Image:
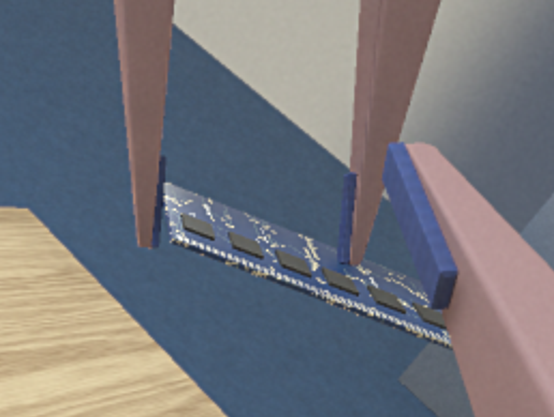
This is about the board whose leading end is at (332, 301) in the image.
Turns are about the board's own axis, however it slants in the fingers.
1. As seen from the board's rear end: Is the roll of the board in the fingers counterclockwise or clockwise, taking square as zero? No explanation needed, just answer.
Counterclockwise

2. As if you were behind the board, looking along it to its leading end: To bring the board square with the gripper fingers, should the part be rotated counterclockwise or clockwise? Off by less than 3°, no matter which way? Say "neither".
Clockwise

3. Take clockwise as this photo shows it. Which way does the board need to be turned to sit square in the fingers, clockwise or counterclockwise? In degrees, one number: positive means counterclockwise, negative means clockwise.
+17

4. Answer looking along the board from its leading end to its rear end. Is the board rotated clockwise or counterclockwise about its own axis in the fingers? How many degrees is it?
17° clockwise
